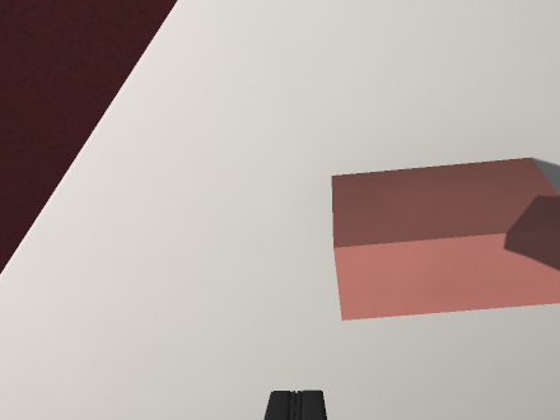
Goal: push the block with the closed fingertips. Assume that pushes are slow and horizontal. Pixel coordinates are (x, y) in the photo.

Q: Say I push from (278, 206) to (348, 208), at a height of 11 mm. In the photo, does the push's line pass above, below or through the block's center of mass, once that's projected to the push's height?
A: Through it

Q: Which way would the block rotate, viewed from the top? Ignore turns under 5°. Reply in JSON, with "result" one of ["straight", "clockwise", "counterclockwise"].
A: {"result": "straight"}
